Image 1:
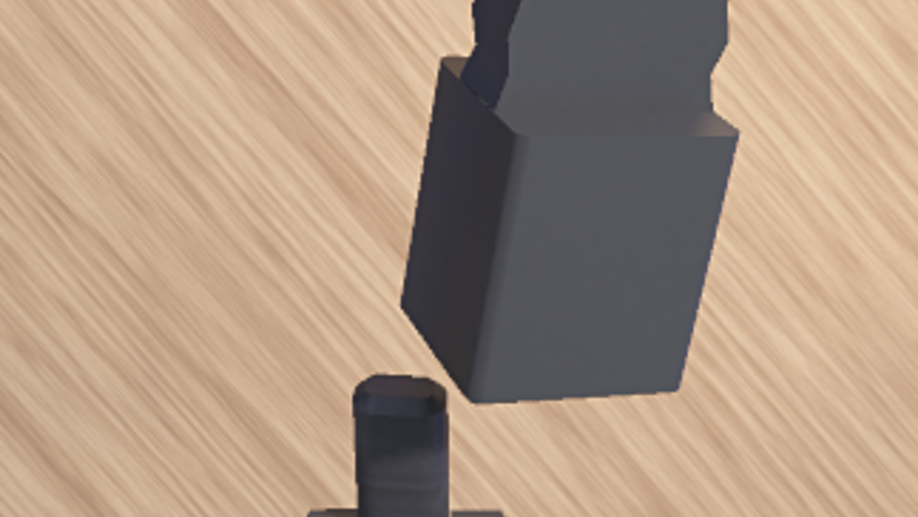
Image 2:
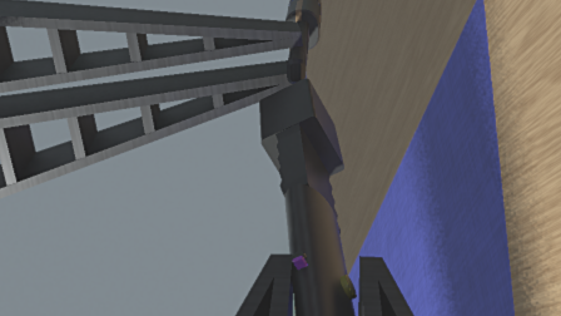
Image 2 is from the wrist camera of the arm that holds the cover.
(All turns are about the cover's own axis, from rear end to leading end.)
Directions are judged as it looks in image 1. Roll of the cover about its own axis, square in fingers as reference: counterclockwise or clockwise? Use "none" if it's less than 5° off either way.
counterclockwise
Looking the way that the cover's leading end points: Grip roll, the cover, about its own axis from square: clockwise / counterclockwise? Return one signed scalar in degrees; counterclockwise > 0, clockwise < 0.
26
